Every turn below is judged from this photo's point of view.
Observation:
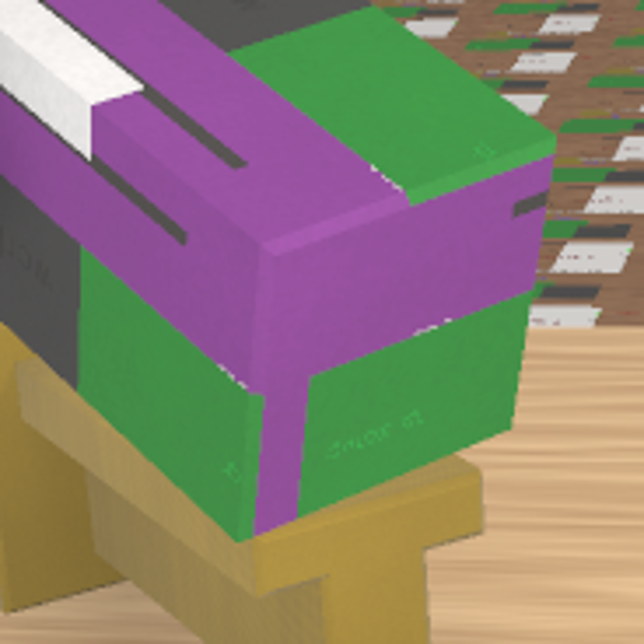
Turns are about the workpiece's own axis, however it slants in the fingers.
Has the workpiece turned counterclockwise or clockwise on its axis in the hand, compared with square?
counterclockwise
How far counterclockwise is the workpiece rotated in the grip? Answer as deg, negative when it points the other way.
+9
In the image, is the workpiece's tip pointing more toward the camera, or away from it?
toward
